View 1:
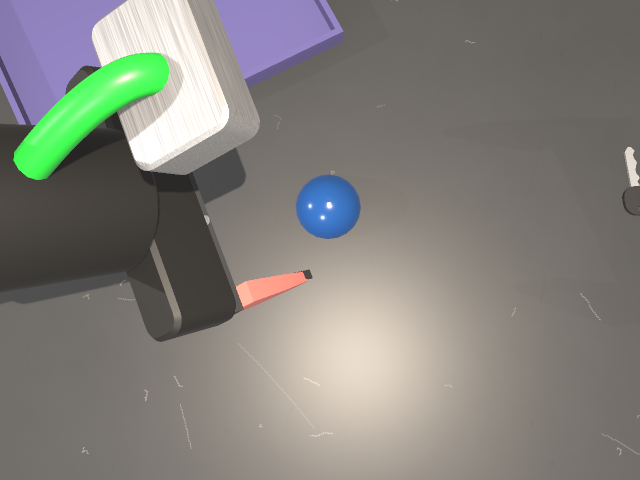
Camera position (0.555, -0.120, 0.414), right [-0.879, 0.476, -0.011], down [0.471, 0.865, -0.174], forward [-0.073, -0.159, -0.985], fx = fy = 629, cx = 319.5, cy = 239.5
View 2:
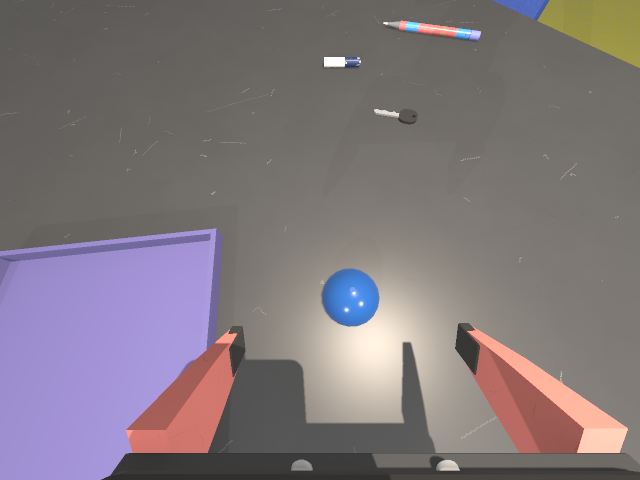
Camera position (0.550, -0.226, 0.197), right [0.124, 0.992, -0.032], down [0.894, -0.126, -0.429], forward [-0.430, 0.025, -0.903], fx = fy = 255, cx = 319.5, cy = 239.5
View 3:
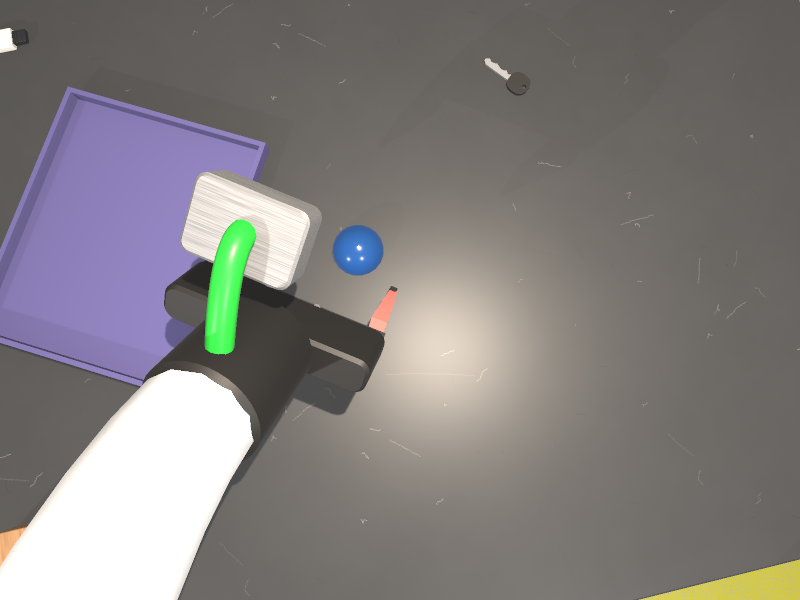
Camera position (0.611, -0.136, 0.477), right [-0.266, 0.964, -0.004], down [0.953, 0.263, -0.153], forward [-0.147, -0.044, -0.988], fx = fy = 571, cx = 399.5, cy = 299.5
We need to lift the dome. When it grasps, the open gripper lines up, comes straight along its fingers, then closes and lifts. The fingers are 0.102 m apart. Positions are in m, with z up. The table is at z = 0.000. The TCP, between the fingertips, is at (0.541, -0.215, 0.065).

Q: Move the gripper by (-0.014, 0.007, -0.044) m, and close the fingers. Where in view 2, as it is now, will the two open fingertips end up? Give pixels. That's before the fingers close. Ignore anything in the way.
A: (274, 319) and (428, 317)

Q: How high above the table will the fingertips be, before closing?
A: 0.020 m

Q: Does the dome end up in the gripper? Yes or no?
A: No

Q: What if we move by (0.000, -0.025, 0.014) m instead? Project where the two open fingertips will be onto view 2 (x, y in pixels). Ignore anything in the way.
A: (178, 343) and (414, 340)

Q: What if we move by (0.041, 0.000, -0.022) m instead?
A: (257, 429) and (465, 428)

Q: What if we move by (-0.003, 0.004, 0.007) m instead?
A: (249, 330) and (469, 327)

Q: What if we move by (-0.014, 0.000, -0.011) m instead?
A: (250, 314) and (437, 311)
